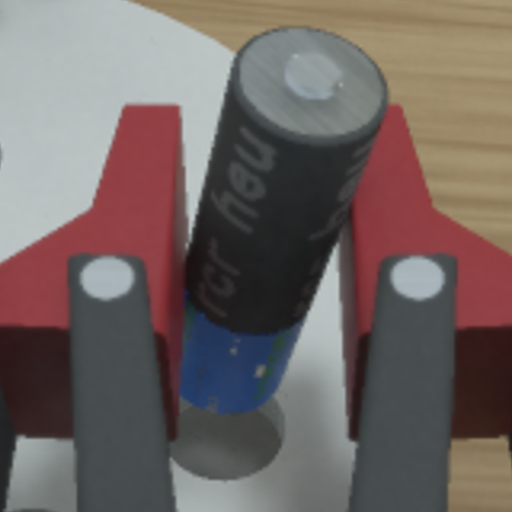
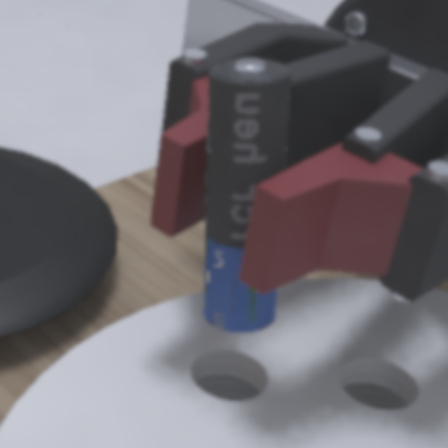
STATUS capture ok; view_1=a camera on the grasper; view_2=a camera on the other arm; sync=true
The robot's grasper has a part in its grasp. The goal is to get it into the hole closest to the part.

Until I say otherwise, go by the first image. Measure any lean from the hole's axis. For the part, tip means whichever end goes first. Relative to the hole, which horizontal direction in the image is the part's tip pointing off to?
Left
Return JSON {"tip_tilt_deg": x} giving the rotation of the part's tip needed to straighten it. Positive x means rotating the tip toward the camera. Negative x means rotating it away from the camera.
{"tip_tilt_deg": 2}
